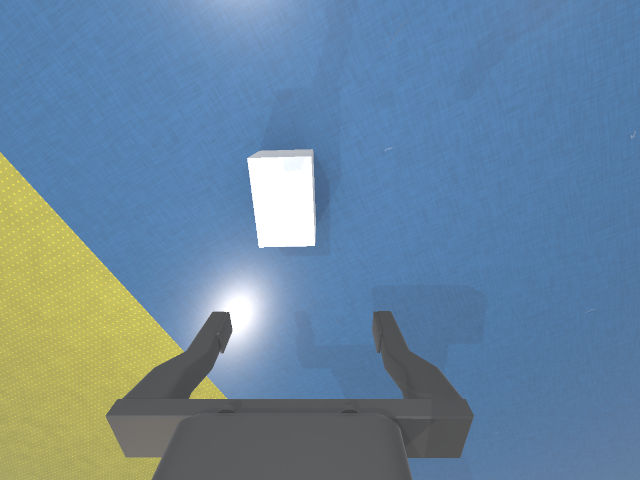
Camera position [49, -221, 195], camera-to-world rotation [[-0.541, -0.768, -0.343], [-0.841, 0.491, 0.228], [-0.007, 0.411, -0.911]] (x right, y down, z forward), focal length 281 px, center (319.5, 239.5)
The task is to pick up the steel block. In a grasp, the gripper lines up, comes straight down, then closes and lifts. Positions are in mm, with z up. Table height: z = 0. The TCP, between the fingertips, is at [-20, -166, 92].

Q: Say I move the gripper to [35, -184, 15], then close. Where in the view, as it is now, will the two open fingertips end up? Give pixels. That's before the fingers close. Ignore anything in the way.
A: [232, 168] and [335, 167]

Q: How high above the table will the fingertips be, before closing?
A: 15 mm

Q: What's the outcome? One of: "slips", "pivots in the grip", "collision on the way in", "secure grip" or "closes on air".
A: secure grip
